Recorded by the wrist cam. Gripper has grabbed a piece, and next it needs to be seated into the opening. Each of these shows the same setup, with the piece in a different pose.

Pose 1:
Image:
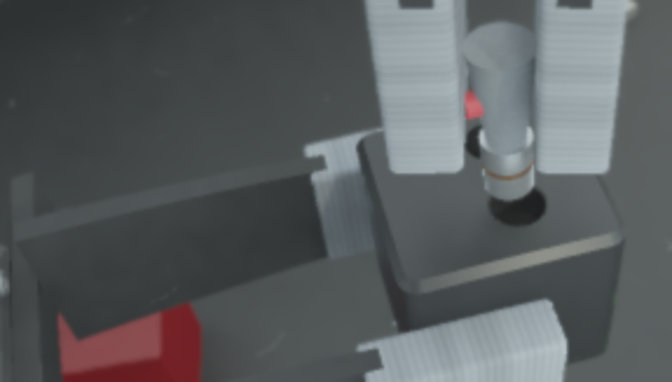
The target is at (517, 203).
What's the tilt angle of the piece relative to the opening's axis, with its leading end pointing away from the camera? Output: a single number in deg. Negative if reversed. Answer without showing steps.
0
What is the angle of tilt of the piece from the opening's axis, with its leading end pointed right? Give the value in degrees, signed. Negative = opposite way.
2
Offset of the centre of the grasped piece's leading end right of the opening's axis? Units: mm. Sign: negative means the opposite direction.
-1
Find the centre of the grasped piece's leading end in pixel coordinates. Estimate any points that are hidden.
(508, 182)
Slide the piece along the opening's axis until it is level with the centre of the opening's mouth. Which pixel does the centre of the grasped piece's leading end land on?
(508, 199)

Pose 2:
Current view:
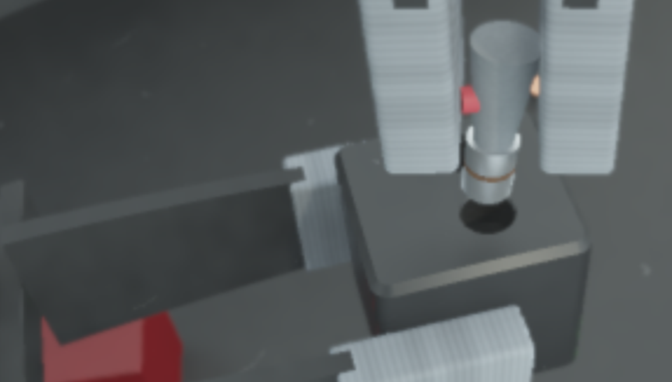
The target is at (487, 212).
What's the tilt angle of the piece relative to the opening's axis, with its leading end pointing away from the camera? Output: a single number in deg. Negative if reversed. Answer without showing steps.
-1
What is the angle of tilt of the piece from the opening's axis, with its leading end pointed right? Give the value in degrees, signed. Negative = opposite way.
-6
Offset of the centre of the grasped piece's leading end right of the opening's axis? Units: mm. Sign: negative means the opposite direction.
0
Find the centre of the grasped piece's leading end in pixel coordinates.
(486, 186)
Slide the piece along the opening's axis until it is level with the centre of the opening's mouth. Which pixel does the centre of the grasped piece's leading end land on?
(486, 224)

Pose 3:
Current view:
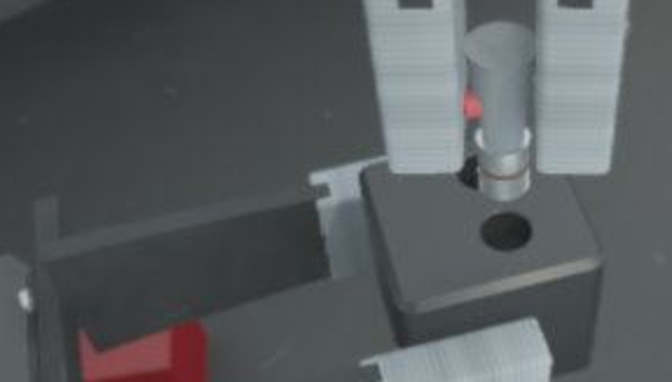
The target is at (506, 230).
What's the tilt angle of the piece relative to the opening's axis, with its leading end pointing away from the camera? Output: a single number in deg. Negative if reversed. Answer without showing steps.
0
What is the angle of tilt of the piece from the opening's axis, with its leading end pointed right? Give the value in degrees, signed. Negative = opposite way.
0
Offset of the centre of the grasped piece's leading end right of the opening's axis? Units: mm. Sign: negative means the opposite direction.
0
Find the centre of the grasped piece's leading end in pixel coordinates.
(504, 182)
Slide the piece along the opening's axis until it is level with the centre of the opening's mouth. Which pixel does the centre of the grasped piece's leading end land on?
(504, 251)

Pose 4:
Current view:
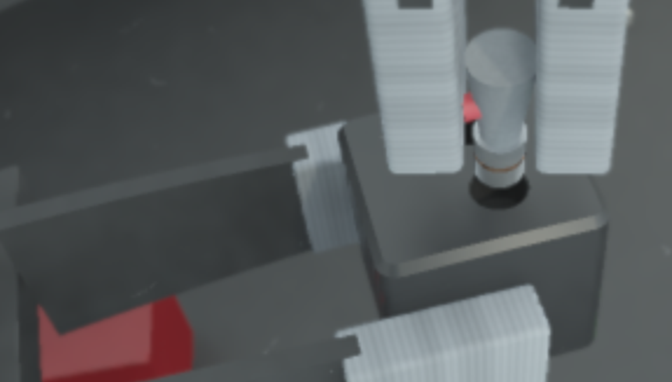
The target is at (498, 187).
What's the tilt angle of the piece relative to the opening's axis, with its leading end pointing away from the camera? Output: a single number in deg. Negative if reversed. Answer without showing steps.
12
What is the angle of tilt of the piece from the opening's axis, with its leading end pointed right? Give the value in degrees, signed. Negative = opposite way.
-2
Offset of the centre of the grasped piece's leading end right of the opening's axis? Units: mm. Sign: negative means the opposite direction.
0
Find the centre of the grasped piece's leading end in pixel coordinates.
(499, 167)
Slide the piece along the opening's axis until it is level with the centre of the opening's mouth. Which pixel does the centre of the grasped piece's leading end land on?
(499, 171)

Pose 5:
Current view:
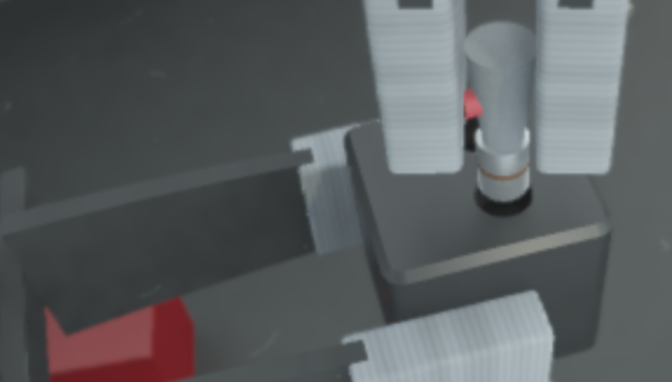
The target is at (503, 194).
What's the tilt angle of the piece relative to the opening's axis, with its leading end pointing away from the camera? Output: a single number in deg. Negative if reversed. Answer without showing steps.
0
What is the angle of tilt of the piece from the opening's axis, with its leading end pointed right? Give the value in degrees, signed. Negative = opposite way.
0
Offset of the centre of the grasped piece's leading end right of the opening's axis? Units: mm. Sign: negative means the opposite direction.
0
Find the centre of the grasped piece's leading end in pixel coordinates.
(503, 183)
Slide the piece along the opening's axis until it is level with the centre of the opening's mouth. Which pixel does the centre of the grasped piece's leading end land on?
(503, 194)

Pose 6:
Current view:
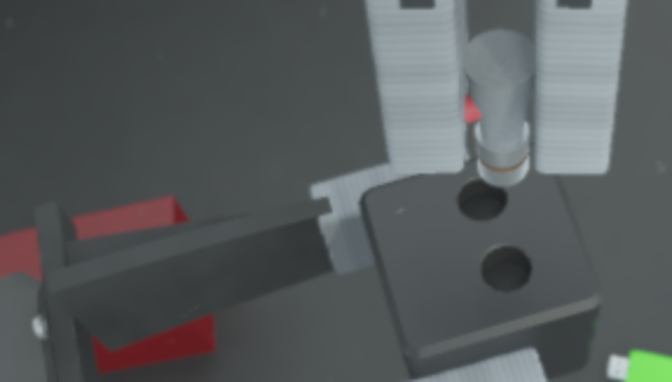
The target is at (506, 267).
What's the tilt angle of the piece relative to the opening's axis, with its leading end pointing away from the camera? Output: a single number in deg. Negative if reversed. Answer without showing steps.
0
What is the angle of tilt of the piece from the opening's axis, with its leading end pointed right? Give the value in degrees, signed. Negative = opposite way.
0
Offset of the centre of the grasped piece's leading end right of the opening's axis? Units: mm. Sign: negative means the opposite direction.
0
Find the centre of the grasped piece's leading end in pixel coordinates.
(502, 166)
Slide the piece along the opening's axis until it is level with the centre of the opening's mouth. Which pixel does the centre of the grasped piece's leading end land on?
(504, 233)

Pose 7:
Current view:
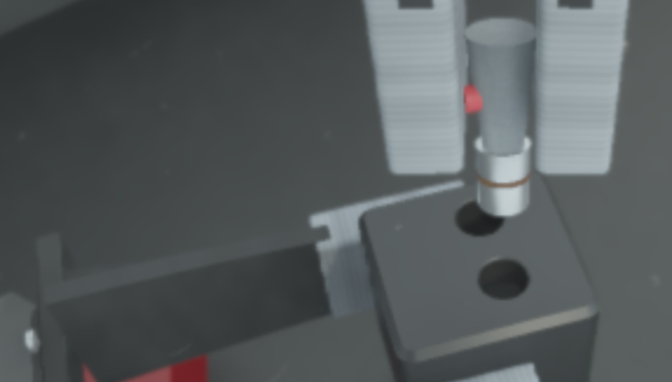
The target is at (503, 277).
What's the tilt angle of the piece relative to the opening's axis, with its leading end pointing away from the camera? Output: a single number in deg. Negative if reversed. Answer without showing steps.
-17
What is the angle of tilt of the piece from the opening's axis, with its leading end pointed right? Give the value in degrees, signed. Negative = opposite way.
0
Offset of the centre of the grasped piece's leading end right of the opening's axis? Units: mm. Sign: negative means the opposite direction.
0
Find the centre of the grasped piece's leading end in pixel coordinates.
(503, 202)
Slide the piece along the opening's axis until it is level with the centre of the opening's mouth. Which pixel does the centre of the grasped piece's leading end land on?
(504, 296)

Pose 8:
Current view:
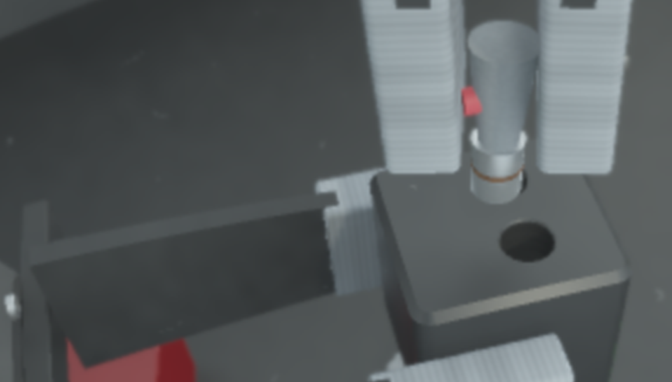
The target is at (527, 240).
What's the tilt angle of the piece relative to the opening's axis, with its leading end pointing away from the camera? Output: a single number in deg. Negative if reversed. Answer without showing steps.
0
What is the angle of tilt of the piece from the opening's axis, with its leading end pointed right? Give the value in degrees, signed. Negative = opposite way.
-2
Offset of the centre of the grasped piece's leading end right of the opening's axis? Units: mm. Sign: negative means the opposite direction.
-6
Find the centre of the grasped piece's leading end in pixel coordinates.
(495, 186)
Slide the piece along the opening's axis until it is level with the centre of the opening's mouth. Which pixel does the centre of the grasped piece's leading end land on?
(494, 234)
